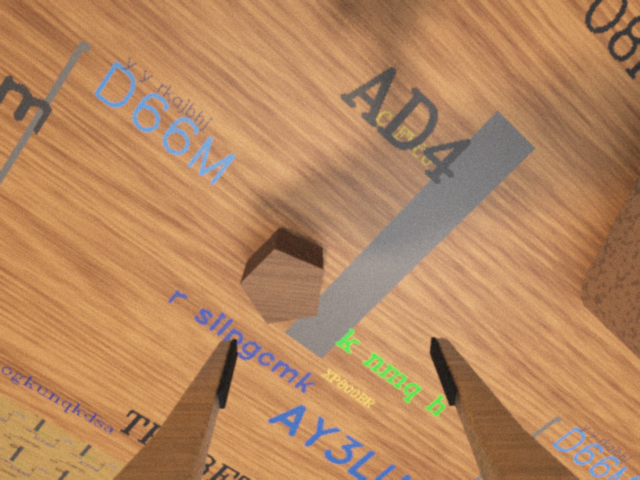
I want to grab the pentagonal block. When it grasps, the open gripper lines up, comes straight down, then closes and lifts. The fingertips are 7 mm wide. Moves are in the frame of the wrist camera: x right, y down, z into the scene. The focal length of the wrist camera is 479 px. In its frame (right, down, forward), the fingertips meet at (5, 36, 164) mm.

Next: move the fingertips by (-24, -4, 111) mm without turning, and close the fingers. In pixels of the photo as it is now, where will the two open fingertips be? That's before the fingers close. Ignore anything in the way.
(229, 297) and (344, 296)

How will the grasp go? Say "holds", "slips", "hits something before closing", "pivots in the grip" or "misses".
holds
